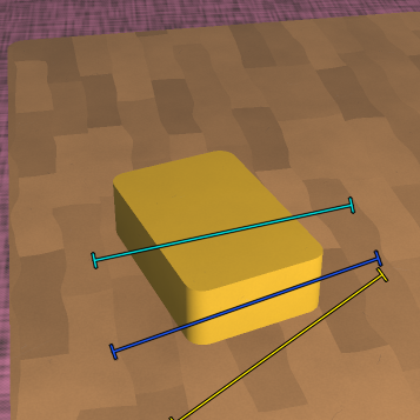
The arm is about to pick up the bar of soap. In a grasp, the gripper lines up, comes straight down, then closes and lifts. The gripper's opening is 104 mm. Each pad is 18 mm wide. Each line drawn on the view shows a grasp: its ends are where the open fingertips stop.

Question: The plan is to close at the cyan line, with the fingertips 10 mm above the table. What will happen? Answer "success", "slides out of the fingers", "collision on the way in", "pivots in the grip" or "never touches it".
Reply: success
